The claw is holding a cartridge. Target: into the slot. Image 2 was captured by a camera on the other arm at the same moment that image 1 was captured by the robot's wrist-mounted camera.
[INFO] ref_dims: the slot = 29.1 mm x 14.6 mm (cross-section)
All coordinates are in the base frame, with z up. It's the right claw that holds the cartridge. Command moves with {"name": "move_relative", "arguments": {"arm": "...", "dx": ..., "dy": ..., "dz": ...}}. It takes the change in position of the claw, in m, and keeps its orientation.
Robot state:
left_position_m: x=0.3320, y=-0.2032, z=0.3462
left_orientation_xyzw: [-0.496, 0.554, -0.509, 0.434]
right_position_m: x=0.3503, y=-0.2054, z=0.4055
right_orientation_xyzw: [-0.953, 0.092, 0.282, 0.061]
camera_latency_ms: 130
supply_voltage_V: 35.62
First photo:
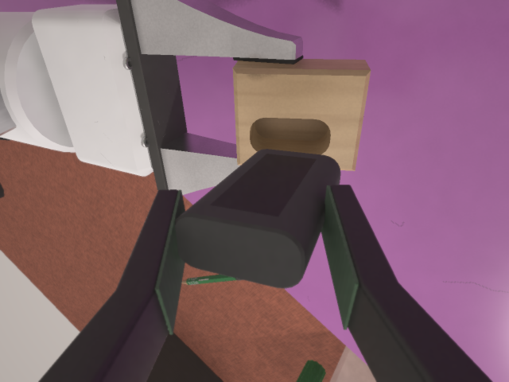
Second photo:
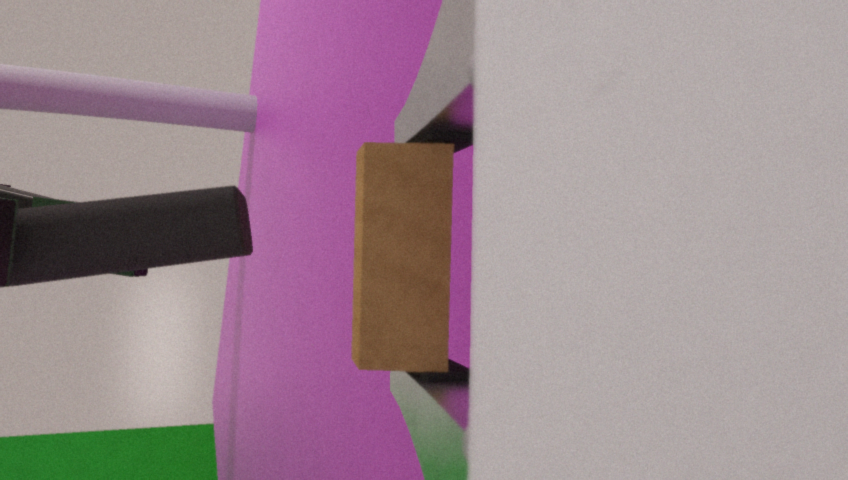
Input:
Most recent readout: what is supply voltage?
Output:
35.62 V
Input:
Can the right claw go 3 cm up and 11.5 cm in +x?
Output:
{"name": "move_relative", "arguments": {"arm": "right", "dx": 0.1150, "dy": 0.0000, "dz": 0.0300}}
